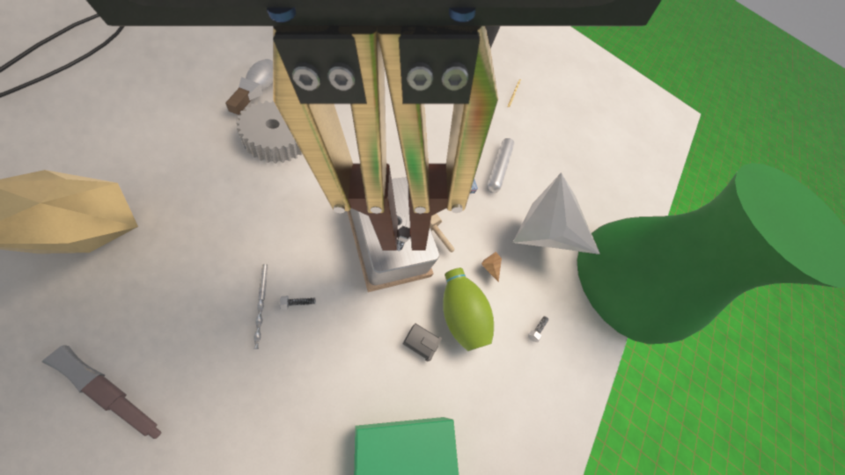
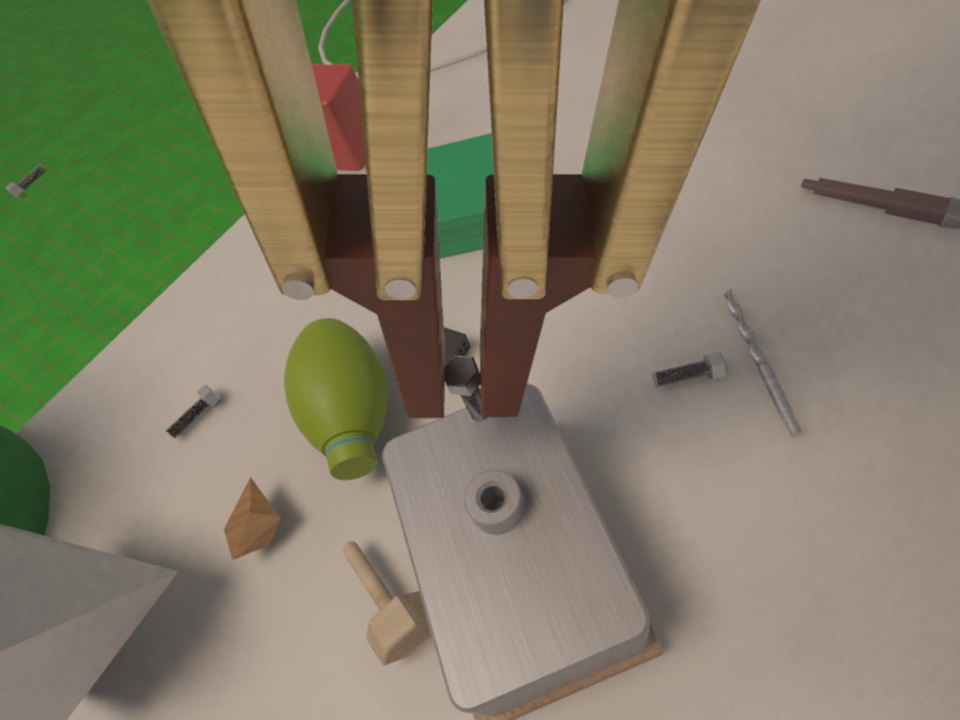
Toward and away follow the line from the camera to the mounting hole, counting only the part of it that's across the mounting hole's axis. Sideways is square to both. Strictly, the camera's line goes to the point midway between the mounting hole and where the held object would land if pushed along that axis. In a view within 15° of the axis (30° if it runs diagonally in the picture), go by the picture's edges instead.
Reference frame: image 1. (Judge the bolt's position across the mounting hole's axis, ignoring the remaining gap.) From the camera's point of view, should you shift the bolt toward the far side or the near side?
The far side
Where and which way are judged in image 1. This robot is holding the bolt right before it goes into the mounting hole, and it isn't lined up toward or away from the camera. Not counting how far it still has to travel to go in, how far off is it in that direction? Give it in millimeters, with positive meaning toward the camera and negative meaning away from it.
+19.4 mm
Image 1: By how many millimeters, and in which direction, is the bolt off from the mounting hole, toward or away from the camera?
19.4 mm toward the camera
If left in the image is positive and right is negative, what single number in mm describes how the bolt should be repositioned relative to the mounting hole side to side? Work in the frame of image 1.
+7.2 mm
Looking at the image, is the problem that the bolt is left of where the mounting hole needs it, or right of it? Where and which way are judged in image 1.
It's right of it.
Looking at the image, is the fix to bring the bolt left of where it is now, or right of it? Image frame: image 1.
The fix is to bring it left.
